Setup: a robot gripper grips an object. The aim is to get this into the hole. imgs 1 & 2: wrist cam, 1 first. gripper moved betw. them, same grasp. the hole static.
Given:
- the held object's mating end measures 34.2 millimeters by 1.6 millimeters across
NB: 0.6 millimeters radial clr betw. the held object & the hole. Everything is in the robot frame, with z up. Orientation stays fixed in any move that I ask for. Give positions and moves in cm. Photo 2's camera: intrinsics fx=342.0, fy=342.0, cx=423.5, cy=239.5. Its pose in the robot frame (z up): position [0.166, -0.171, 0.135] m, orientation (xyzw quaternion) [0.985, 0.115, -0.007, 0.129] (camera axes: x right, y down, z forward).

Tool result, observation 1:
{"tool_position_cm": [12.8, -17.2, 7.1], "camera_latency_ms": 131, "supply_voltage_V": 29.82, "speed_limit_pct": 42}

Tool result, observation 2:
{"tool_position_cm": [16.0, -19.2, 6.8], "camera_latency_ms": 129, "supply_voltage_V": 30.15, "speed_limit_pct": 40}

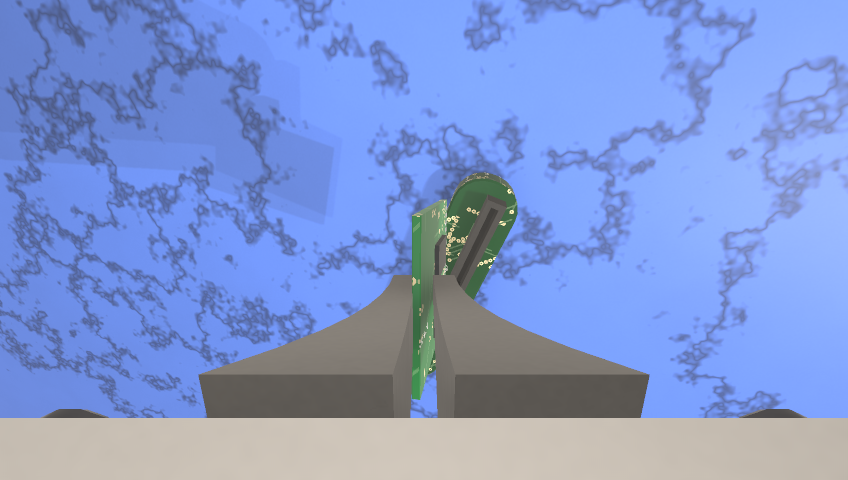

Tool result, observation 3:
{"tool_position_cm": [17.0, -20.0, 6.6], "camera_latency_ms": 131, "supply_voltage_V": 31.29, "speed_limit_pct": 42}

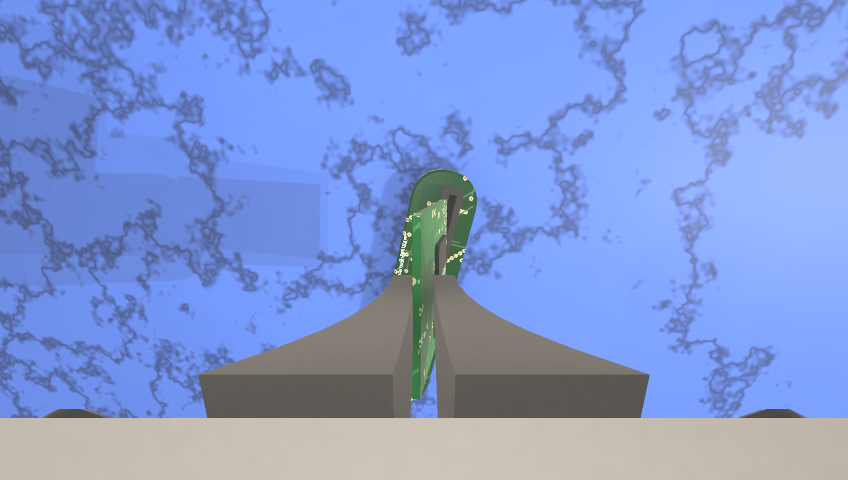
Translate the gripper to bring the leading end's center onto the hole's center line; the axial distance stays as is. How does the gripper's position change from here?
[0.0, -0.2, 0.0]
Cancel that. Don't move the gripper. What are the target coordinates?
[17.0, -20.0, 6.6]
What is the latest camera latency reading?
131 ms
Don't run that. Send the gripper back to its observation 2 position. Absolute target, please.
[16.0, -19.2, 6.8]
